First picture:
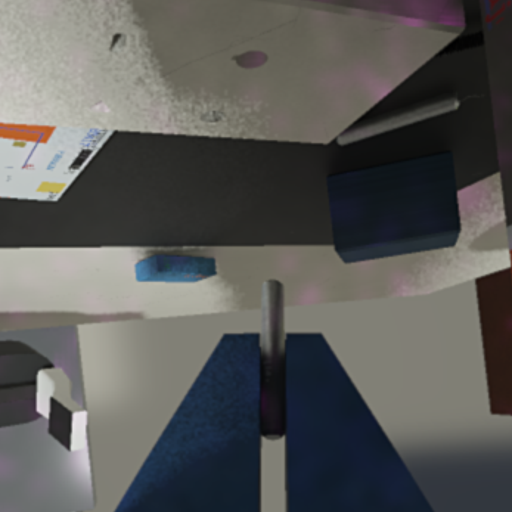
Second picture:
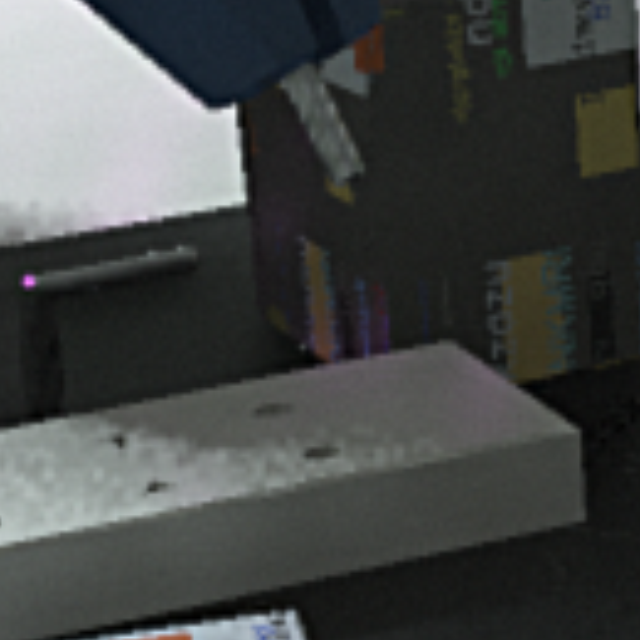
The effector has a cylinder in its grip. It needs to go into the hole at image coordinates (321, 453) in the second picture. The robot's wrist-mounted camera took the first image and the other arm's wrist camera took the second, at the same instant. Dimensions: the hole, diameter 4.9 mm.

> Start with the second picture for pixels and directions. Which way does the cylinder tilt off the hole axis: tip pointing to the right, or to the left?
Right
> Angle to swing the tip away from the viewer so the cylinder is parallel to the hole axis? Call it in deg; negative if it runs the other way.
15
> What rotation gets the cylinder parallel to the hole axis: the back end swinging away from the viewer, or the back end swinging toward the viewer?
Toward
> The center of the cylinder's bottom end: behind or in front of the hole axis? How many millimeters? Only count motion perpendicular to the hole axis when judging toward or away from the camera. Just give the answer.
3.9 mm behind
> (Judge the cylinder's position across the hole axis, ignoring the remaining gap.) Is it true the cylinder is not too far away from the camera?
No
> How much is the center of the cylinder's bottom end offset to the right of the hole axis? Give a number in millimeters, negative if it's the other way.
7.0
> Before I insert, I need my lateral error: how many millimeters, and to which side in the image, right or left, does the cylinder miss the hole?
7.0 mm, right
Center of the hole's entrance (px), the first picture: [212, 116]
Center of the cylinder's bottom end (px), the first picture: [272, 283]
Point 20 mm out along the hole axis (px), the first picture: [224, 220]
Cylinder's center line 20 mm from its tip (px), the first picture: [272, 378]
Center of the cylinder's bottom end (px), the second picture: [351, 182]
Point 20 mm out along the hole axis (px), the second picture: [304, 299]
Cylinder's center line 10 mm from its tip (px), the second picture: [315, 107]
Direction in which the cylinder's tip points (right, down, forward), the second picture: [0.45, 0.89, 0.10]
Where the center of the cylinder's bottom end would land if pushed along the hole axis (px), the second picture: [375, 437]
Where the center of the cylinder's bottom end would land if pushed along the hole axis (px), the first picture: [253, 115]
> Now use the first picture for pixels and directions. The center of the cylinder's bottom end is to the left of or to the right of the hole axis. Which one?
Right
